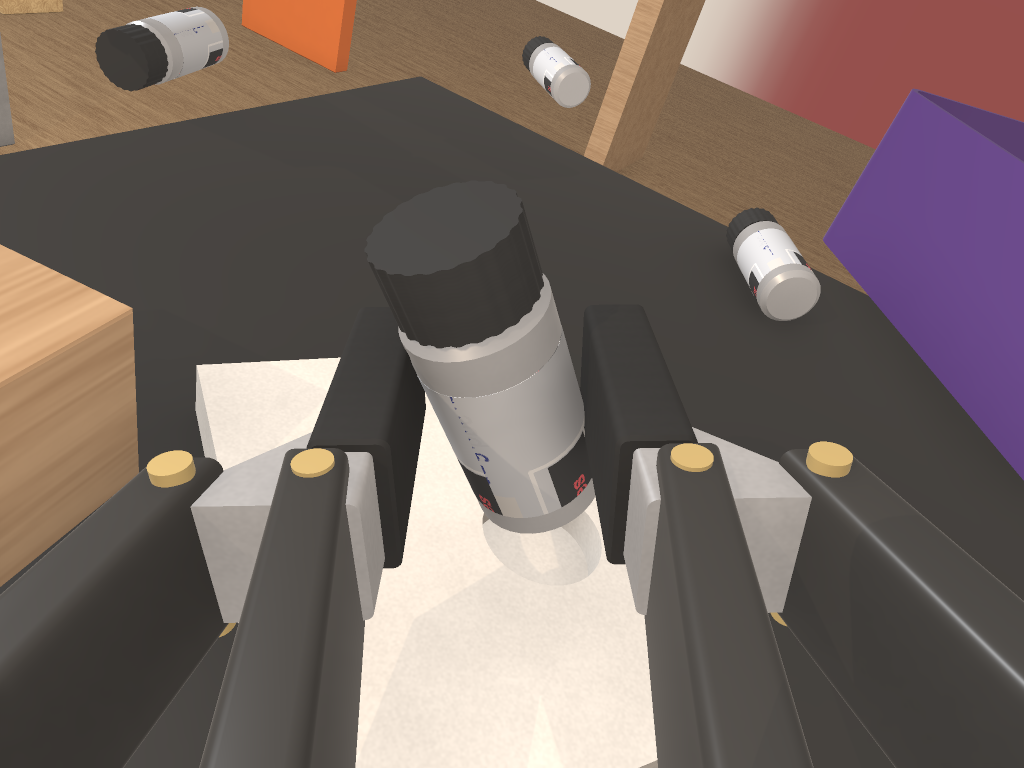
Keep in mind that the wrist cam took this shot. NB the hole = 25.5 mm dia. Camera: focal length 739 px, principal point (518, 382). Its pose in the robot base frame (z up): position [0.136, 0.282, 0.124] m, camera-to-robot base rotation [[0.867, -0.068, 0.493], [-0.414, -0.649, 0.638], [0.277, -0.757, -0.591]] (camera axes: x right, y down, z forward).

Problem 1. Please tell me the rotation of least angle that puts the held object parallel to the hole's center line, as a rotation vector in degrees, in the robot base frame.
[8, 30, 0]

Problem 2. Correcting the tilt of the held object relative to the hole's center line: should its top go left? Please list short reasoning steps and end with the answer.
Bottom at (541, 486)
50 mm back along its center line: (457, 263)
If it were straight, that would be at (645, 248)
The difference has a component of 160.0 px left
At about 7.13 px/mm, that's 160.0 / 7.13 = 22.4 mm
Its top leans asin(22.4 / 50) = 27° that way, so its bottom points right
Answer: No

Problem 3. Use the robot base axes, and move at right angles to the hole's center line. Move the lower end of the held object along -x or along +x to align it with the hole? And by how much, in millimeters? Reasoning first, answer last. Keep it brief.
Move right ≈ 3.9 mm, along [0.71, -0.71, 0.00]
Move to the far side ≈ 7.7 mm, along [0.71, 0.71, 0.00]
x: 3.9 × 0.71 + 7.7 × 0.71 = 8.2 mm
Answer: +x, 8.2 mm

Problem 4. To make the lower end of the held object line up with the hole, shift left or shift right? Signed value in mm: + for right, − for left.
3.9

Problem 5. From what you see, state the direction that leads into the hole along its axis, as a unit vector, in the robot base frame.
[0.00, 0.00, -1.00]

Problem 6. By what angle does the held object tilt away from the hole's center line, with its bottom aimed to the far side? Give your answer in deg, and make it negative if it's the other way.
17

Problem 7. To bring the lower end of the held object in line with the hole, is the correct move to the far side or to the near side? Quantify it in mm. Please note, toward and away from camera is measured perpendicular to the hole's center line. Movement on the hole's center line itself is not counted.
Far side, 7.7 mm
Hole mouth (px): (542, 532)
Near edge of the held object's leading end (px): (528, 530)
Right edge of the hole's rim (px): (599, 559)
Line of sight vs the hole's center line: 44°
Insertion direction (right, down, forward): [-0.28, 0.76, 0.59]
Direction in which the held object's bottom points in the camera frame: [0.25, 0.70, 0.67]
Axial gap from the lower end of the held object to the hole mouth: 18.5 mm
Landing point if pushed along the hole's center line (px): (513, 550)
